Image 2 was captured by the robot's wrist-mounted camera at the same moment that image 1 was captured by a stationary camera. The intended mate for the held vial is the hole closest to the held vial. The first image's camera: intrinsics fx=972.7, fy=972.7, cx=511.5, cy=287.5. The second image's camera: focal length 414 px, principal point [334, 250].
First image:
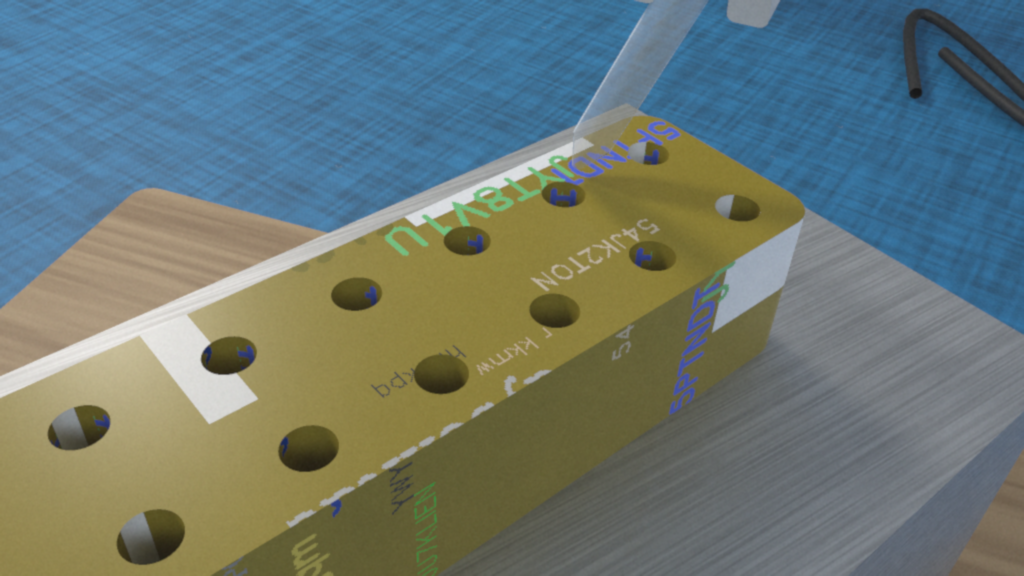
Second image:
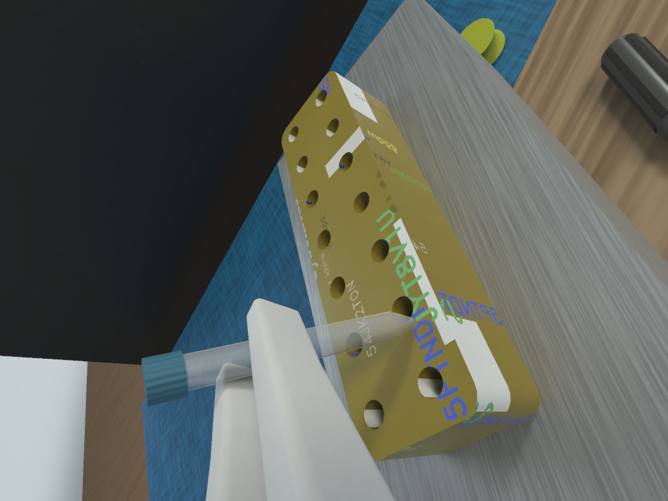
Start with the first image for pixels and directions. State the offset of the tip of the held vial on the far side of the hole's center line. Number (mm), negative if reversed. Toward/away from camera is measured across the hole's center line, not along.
7.6

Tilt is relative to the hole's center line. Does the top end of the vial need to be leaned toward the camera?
No

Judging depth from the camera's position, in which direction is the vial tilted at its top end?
Toward the camera's position

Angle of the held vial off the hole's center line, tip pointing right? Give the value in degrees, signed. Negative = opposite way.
-20.5

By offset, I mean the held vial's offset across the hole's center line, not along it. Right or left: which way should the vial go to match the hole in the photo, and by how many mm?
Left, 2.3 mm
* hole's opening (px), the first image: [563, 194]
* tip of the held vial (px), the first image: [576, 165]
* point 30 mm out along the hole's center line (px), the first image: [574, 72]
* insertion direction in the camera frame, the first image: [-0.04, 0.75, 0.66]
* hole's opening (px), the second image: [402, 309]
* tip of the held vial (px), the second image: [411, 320]
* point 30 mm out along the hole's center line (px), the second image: [339, 295]
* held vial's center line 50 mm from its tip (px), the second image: [271, 352]
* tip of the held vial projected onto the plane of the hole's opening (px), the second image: [416, 321]
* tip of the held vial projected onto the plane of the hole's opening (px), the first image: [575, 175]
